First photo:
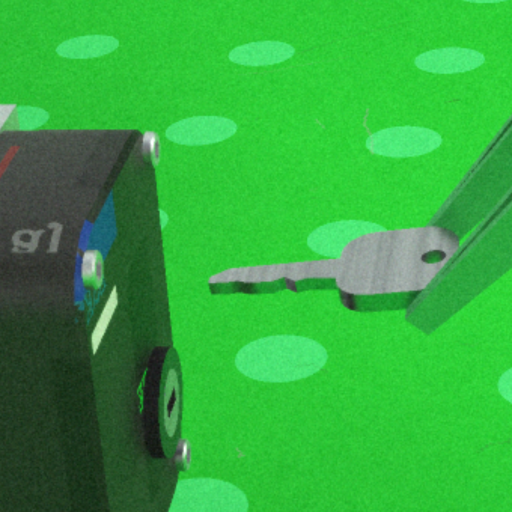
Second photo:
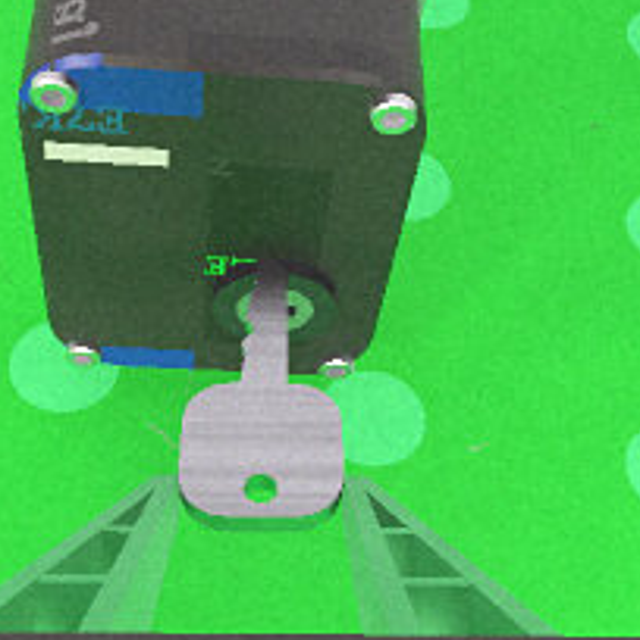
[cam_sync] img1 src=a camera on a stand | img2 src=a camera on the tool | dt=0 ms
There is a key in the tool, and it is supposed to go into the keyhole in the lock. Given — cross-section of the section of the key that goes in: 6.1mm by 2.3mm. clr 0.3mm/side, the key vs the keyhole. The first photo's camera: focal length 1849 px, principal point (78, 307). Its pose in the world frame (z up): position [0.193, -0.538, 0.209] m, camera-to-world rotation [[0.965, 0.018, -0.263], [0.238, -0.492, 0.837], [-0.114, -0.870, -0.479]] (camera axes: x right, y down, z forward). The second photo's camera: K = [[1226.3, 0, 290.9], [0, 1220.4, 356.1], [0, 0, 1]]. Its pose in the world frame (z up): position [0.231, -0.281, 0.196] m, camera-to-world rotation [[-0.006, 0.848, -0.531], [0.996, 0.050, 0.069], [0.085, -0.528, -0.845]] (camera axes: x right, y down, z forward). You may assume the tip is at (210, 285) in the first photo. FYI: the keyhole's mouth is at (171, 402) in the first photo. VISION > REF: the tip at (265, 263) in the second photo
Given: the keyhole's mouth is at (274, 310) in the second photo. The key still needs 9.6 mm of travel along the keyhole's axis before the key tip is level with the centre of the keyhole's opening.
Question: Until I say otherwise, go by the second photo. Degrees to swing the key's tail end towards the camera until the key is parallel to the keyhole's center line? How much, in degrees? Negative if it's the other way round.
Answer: -7
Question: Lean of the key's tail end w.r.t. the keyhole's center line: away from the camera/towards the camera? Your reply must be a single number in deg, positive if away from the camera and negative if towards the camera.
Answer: -7
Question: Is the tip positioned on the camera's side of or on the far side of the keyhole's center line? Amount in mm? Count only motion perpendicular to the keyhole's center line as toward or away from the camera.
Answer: camera's side, 25.4 mm
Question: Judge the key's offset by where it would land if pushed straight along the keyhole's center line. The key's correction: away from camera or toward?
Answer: Away from the camera.
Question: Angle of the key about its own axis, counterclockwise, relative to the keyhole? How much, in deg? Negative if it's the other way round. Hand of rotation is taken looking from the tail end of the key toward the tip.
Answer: +4
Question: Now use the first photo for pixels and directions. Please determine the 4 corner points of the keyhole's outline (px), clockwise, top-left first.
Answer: (174, 385), (175, 399), (168, 420), (166, 405)
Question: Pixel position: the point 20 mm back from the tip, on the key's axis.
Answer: (329, 275)
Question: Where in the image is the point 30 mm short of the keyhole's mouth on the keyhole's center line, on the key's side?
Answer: (342, 408)
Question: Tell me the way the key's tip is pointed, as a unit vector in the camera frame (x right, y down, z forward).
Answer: [-0.94, 0.08, 0.32]
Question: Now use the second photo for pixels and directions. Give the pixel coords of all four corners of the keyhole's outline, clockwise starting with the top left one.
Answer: (253, 303), (296, 305), (295, 316), (252, 314)
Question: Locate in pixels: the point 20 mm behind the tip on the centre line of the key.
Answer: (263, 379)
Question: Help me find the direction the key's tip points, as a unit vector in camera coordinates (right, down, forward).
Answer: [0.00, -0.78, 0.63]
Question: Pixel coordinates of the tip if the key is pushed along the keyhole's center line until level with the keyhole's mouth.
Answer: (266, 207)
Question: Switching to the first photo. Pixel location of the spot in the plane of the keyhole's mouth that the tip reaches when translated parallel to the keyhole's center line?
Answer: (154, 285)
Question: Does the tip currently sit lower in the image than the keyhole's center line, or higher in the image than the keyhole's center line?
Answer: higher
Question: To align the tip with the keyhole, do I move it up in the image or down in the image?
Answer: down
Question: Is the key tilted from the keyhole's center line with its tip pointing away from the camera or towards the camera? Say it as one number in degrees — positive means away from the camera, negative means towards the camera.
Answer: +4
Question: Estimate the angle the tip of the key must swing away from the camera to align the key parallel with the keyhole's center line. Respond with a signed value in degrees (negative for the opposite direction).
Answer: -4
